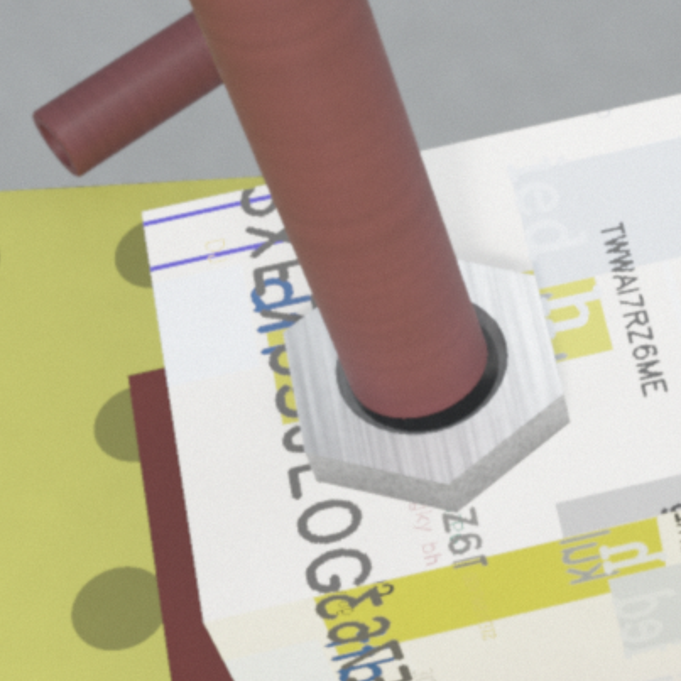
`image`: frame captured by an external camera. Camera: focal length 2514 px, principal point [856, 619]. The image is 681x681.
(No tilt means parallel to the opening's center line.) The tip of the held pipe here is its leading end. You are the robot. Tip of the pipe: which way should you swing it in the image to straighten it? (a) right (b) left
b
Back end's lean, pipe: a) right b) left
b
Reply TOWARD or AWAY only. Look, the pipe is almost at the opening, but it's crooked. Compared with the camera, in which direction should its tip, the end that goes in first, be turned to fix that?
AWAY
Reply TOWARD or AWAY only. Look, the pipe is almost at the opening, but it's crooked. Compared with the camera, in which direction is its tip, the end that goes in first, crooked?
TOWARD
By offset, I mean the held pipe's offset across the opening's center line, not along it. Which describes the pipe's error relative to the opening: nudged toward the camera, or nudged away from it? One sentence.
It's nudged toward the camera.
